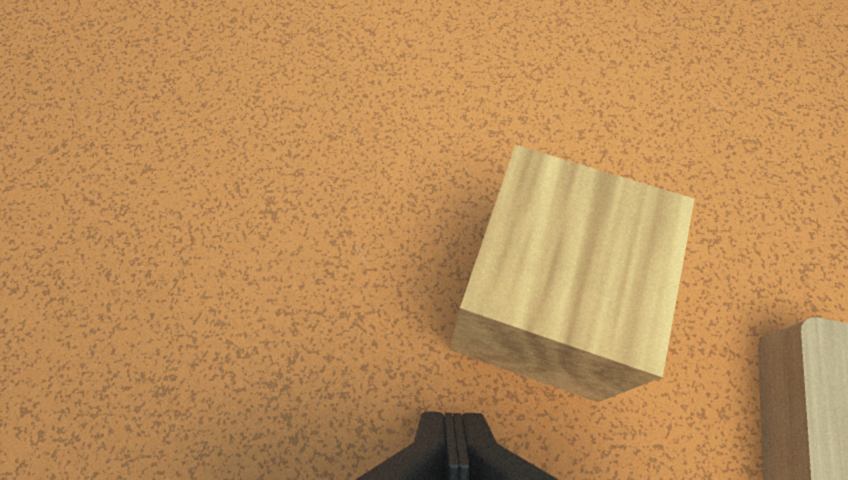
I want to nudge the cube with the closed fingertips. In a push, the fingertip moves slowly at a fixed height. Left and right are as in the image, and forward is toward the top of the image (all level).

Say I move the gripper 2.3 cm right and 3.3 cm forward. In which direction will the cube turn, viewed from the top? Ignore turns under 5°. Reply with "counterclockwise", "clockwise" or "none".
none

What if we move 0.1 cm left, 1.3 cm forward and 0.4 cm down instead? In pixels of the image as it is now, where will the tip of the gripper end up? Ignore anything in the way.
(446, 399)

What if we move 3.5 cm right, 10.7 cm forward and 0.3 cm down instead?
(537, 147)

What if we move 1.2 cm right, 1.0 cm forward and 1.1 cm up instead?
(493, 402)

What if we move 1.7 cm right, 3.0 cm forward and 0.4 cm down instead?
(499, 347)
